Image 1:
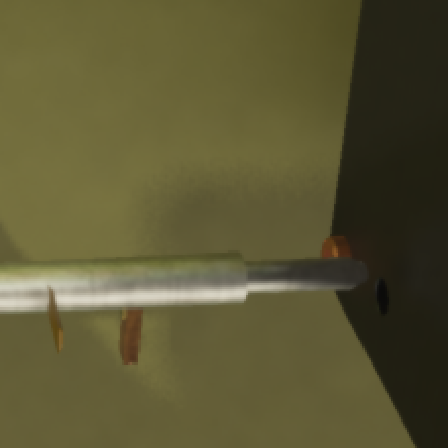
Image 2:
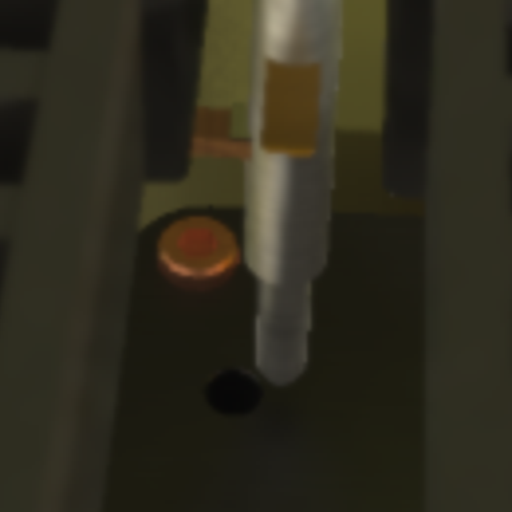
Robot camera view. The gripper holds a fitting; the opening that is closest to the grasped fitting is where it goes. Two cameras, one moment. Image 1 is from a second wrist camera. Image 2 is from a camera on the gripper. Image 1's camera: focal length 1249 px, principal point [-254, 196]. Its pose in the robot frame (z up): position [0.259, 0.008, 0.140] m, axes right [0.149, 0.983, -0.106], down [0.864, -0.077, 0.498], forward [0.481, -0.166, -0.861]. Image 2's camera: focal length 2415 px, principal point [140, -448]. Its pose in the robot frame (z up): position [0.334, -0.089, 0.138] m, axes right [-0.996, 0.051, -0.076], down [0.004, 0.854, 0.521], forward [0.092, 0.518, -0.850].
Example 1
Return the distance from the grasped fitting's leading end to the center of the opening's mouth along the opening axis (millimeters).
2.2

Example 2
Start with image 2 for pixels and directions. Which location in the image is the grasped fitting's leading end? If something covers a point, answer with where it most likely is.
[280, 373]

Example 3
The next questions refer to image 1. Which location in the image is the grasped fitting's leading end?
[363, 272]

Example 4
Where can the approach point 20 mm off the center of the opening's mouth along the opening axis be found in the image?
[188, 302]

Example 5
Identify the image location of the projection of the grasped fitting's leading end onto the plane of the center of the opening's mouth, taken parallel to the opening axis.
[385, 271]

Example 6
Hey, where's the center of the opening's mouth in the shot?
[381, 296]

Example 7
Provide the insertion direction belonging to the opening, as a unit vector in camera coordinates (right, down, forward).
[0.99, -0.04, -0.15]

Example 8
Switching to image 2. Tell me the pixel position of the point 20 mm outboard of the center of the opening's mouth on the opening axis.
[235, 190]

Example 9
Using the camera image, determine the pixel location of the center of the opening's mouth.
[233, 391]

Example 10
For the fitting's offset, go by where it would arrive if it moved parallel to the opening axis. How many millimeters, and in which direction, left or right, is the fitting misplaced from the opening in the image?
3.3 mm, right

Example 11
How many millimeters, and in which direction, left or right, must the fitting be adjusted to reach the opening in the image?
3.3 mm, left

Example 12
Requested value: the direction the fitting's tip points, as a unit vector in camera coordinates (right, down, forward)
[0.00, 0.83, 0.56]

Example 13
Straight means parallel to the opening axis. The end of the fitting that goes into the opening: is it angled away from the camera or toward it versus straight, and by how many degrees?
Away from the camera, 2.3°

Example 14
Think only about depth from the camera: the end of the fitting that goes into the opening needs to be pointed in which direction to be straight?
Toward the camera

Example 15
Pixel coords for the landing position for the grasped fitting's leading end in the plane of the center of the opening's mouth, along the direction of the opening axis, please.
[279, 394]

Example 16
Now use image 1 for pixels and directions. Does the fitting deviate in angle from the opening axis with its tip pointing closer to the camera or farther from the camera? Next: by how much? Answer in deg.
2.4° farther
